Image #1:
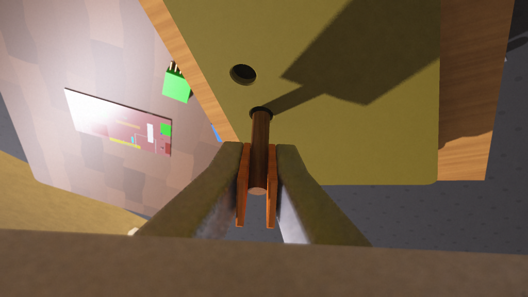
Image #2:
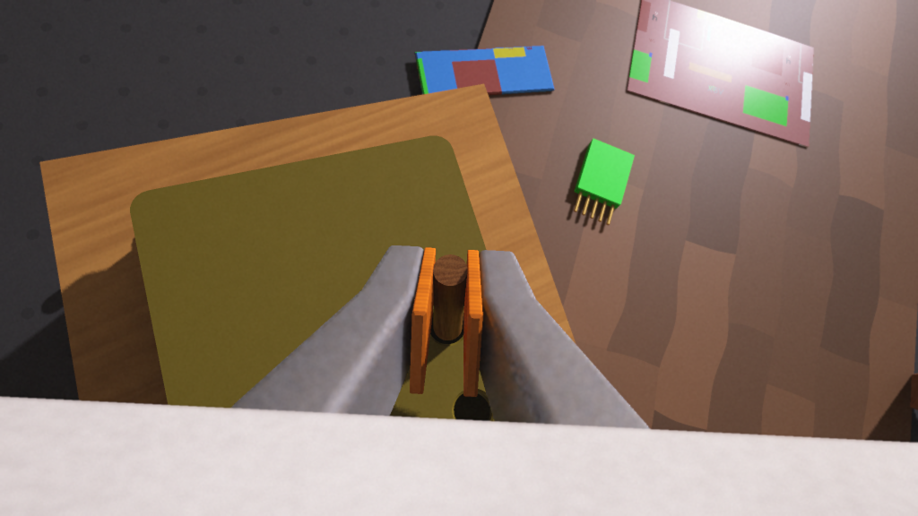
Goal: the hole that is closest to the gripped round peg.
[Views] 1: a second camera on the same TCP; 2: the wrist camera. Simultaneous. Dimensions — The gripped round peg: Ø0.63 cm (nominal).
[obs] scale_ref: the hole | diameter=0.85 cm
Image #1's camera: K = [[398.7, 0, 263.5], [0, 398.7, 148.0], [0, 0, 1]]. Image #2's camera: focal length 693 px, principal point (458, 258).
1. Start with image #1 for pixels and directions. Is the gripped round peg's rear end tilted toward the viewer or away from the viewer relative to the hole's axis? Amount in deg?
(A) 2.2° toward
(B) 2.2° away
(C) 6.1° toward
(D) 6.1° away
D
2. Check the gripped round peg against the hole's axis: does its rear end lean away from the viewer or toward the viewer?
Away
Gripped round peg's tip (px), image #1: (261, 115)
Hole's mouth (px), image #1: (261, 115)
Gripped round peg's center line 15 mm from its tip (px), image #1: (259, 151)
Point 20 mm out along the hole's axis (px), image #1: (249, 158)
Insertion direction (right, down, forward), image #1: [0.20, -0.78, 0.59]
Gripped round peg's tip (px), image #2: (447, 326)
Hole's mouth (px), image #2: (447, 324)
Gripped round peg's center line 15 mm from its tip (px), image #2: (448, 300)
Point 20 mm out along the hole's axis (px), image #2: (464, 302)
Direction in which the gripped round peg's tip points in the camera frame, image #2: [-0.03, 0.44, 0.90]
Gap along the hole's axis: 0.8 mm
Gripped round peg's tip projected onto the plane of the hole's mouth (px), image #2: (447, 327)
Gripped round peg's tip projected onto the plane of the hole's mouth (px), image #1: (261, 114)
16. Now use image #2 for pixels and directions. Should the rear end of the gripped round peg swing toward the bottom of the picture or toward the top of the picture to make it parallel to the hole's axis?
Down
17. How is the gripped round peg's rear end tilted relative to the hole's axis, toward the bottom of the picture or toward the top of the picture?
Up
